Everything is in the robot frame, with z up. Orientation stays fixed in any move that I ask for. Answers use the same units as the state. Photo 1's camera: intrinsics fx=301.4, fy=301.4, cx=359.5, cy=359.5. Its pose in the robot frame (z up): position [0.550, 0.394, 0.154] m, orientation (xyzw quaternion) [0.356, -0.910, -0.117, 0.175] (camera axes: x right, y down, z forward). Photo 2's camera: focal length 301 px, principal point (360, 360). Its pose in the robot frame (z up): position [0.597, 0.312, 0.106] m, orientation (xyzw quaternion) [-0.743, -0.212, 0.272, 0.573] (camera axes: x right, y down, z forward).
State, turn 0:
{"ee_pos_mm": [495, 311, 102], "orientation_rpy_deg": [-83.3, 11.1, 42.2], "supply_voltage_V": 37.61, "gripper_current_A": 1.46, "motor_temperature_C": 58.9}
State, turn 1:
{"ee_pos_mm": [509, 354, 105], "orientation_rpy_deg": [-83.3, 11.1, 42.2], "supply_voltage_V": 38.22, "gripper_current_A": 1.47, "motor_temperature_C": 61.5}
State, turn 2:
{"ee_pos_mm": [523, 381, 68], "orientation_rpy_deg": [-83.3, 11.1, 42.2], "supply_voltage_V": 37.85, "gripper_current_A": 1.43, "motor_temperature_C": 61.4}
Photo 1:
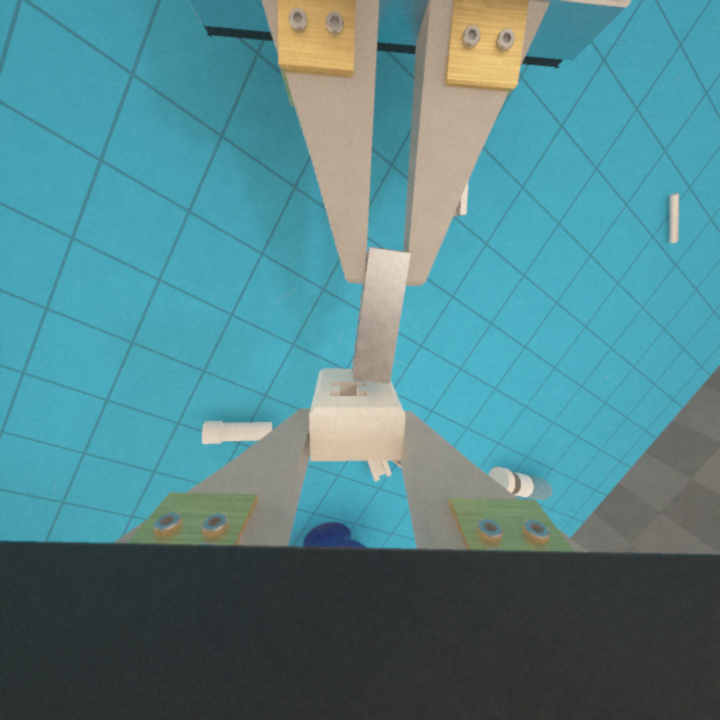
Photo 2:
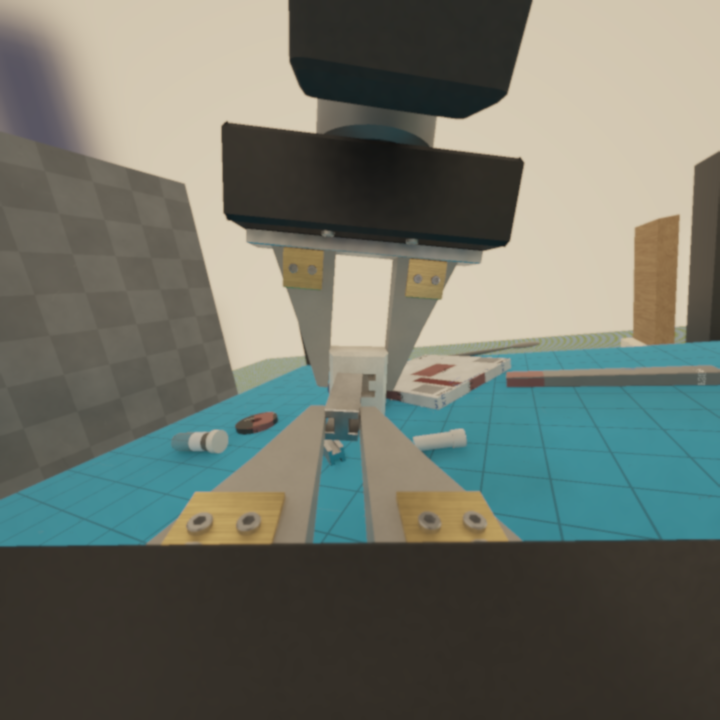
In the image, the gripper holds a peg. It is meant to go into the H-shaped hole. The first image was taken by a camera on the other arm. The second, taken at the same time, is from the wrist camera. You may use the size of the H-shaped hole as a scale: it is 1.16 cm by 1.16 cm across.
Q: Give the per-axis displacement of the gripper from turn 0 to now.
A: [28, 70, -34]
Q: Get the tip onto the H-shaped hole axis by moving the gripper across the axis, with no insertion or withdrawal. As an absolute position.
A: [527, 385, 65]
